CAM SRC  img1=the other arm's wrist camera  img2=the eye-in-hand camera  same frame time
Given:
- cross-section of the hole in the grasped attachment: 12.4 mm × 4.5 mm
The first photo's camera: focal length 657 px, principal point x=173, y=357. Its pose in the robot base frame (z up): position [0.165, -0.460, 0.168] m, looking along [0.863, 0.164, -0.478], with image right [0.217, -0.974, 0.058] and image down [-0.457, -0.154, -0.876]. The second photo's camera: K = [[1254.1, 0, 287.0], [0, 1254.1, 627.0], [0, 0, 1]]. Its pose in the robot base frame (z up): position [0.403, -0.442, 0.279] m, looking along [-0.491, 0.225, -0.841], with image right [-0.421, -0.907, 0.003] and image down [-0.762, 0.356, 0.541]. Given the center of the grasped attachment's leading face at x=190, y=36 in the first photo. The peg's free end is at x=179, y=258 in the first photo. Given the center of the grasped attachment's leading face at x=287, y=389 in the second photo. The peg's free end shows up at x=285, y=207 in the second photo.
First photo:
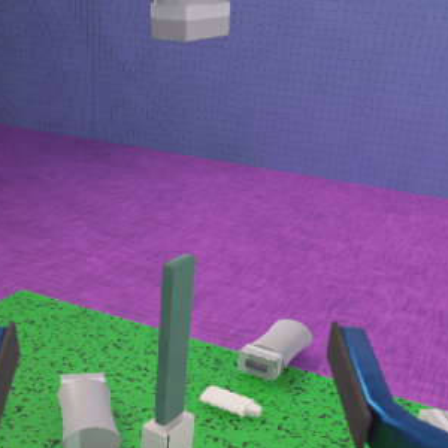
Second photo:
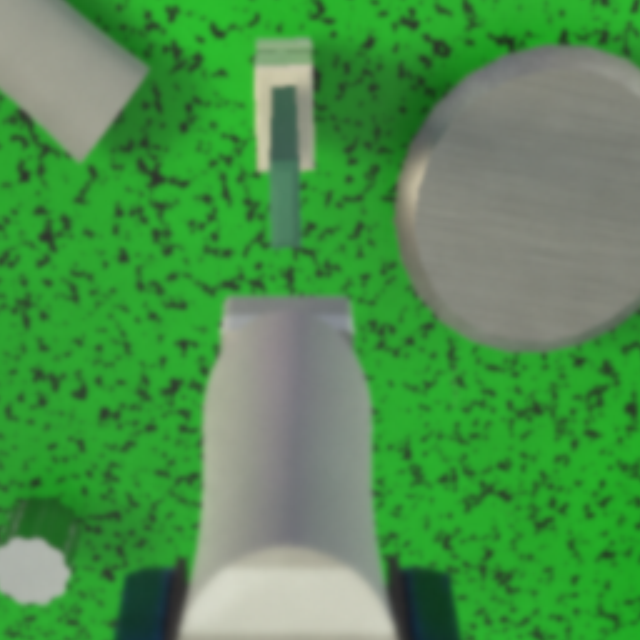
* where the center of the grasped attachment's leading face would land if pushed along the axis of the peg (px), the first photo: x=176, y=259
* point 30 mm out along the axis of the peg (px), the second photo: x=285, y=270
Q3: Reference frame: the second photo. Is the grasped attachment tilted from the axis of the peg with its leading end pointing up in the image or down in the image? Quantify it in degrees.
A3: 4° up
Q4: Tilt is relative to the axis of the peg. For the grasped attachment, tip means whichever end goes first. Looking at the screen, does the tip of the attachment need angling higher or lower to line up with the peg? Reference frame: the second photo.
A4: Lower
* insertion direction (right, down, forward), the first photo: [-0.06, 0.88, 0.48]
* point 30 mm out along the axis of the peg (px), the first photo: x=185, y=162
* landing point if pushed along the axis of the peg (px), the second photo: x=286, y=220
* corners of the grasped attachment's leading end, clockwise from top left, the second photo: x=224, y=294, x=350, y=294, x=345, y=476, x=229, y=476
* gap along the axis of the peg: 64 mm
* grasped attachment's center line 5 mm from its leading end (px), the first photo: x=191, y=15
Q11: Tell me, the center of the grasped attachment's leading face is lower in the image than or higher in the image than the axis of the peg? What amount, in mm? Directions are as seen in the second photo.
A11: 2 mm lower
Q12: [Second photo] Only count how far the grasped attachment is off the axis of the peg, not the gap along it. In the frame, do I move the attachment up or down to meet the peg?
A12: up
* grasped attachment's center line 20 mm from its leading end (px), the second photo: x=287, y=492
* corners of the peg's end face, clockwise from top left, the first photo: x=167, y=261, x=185, y=253, x=191, y=255, x=173, y=263
